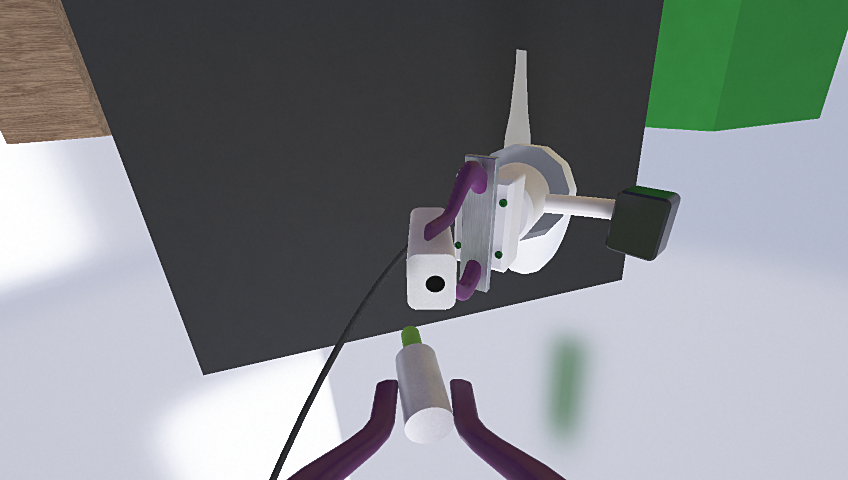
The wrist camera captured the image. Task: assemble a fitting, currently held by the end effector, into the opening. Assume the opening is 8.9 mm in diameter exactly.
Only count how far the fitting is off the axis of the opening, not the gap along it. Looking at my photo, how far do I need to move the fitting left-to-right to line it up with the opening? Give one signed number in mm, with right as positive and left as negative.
+11 mm
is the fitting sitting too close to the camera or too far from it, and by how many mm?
too far from the camera, 13 mm
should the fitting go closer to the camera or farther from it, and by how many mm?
closer to the camera, 13 mm
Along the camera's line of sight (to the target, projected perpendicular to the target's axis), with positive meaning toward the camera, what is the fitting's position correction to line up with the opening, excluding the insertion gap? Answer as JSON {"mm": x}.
{"mm": 13}
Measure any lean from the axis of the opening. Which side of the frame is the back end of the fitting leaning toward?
Right
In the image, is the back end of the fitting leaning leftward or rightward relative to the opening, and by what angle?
Rightward, 9.7°
